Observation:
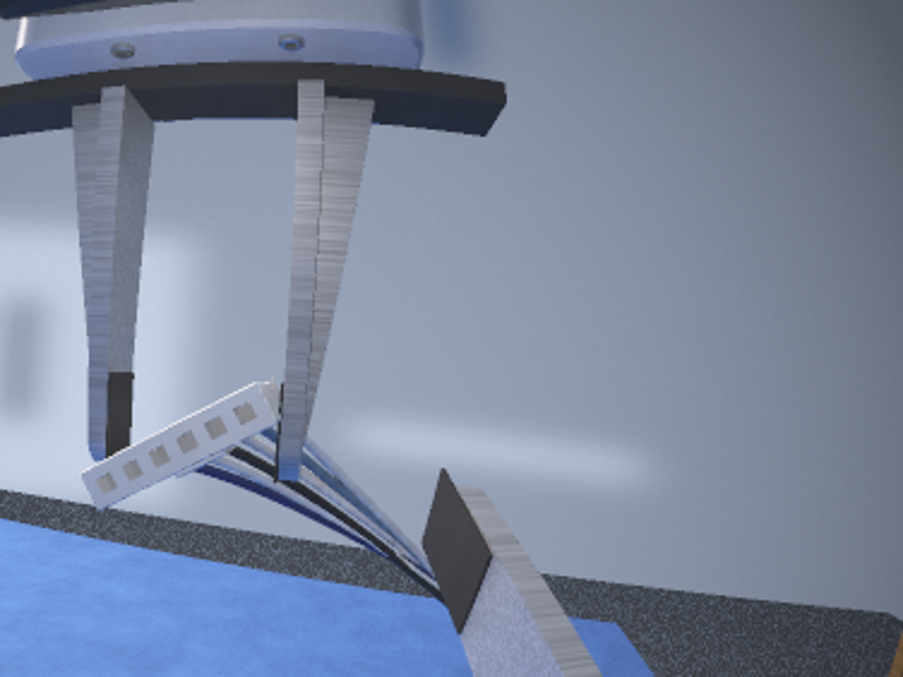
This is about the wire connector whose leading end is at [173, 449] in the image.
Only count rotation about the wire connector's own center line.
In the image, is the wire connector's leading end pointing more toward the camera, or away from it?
Toward

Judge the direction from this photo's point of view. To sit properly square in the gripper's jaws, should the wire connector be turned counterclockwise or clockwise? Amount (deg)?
Clockwise, 31°

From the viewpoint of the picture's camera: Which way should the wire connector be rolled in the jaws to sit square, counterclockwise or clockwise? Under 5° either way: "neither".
Clockwise
